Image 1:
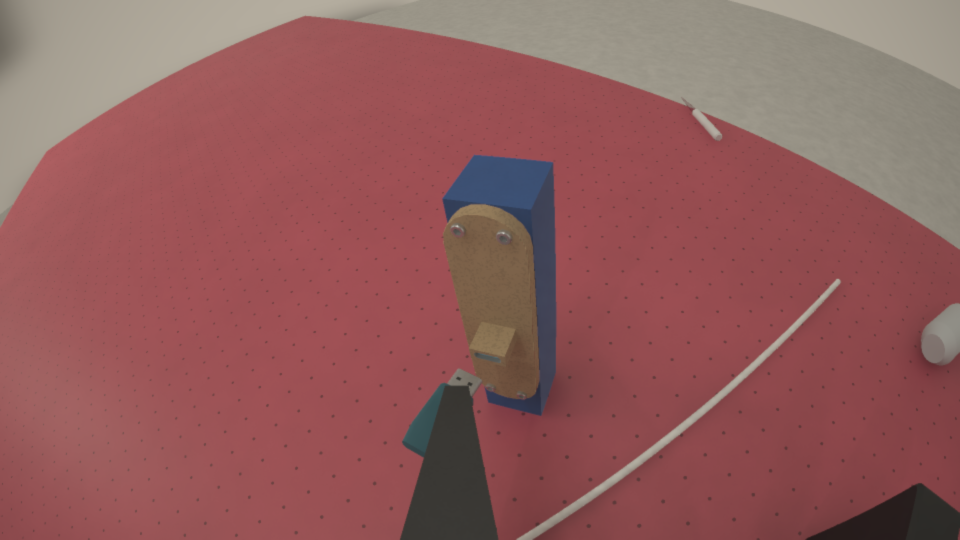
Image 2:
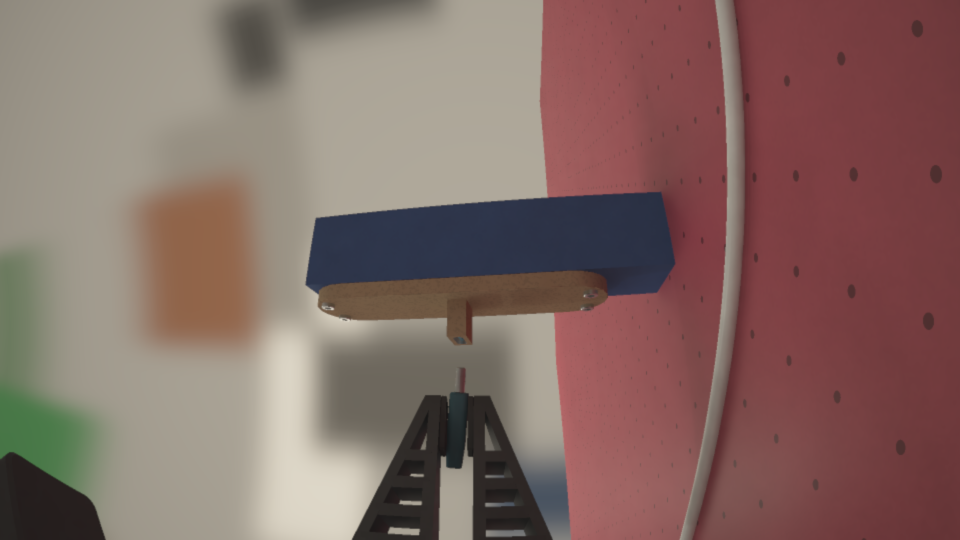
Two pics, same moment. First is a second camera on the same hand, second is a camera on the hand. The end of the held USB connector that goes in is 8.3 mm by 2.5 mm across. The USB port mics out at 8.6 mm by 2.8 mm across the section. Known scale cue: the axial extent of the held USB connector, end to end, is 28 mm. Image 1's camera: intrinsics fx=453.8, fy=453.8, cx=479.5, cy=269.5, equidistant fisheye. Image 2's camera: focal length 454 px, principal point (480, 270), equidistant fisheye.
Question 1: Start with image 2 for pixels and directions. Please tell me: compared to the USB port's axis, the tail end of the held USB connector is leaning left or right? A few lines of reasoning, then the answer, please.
Leading end at (461, 367)
20 mm back along its center line: (456, 438)
If it were straight, that would be at (461, 439)
The difference has a component of 4.8 px left
At about 3.66 px/mm, that's 4.8 / 3.66 = 1.3 mm
Its tail end leans asin(1.3 / 20) = 4° that way, so its leading end points right
Final answer: left

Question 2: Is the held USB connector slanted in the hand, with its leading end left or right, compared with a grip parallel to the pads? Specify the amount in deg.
right, 4°

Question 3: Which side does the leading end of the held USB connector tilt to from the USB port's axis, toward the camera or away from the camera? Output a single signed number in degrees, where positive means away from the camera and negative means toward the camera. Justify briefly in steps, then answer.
If it were straight, the held USB connector would be seen about 80° from end-on
It's seen about 88° from end-on
Its tail end leans 88 - 80 = 8° away from the camera, so its leading end points toward the camera
Final answer: -8

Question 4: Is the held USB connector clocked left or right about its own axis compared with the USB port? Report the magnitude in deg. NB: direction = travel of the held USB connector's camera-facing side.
right, 8°

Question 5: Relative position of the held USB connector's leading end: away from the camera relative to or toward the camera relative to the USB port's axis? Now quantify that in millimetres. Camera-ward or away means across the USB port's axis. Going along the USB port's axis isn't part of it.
away, 2.6 mm
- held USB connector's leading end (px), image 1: (470, 375)
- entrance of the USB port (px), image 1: (487, 357)
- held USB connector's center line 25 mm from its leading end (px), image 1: (422, 442)
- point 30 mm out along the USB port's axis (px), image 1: (447, 446)
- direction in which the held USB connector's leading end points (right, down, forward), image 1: [0.48, -0.59, 0.65]
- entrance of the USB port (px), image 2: (460, 340)
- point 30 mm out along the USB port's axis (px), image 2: (459, 449)
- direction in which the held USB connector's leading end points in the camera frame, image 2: [0.07, -0.97, 0.24]
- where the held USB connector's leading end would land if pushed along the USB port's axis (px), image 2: (461, 342)
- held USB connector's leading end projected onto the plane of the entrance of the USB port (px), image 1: (479, 355)

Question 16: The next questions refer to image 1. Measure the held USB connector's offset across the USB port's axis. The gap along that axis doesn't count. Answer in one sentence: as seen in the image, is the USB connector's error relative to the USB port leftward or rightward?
Its error is leftward.
